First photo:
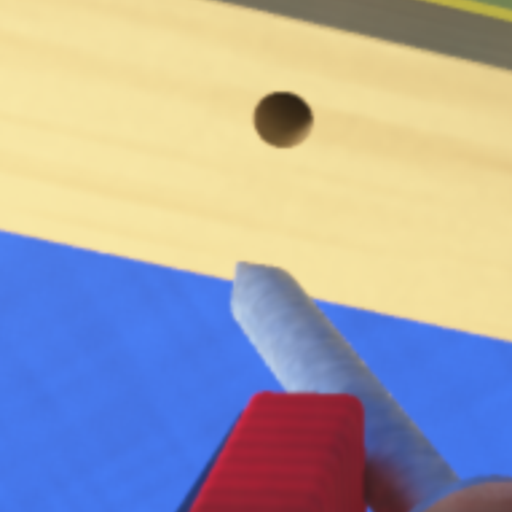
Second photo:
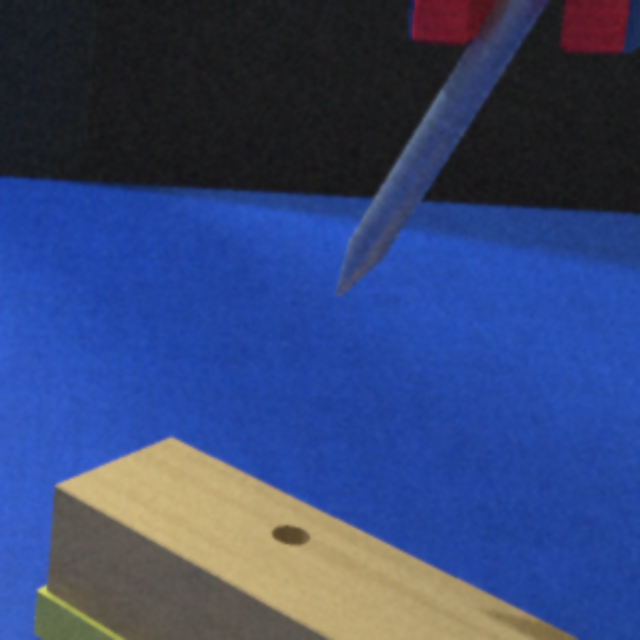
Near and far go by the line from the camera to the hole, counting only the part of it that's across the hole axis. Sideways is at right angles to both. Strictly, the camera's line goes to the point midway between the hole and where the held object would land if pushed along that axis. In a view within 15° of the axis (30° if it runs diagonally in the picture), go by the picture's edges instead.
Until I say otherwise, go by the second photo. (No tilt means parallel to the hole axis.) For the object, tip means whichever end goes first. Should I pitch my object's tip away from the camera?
No.

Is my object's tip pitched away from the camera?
Yes.

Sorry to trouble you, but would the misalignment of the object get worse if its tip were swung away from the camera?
Yes

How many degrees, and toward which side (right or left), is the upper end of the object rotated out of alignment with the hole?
20.2° to the right

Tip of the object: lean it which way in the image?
Right

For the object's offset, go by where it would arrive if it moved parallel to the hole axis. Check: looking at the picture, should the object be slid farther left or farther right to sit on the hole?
Farther left
